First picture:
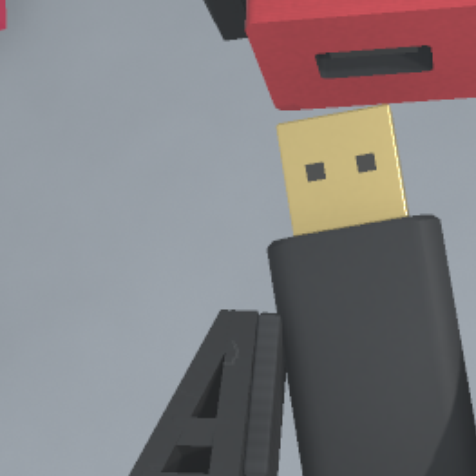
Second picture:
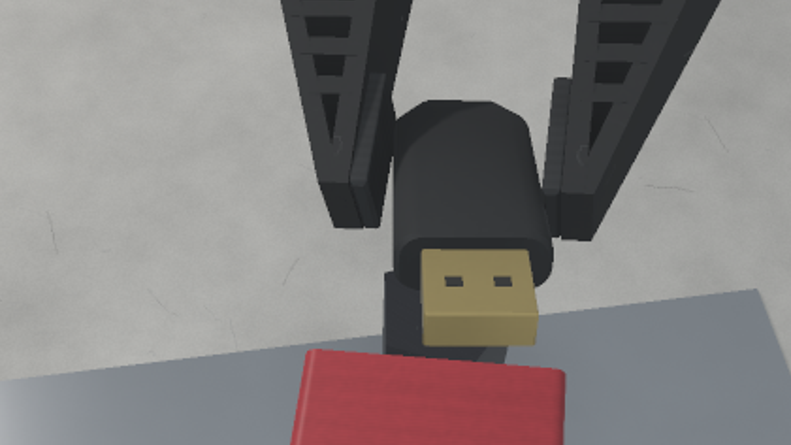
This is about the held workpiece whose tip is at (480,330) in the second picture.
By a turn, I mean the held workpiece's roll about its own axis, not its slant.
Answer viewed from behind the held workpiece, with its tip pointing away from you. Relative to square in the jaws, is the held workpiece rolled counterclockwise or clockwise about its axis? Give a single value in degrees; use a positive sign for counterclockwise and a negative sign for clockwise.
4
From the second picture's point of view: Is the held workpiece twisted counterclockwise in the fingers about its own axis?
No
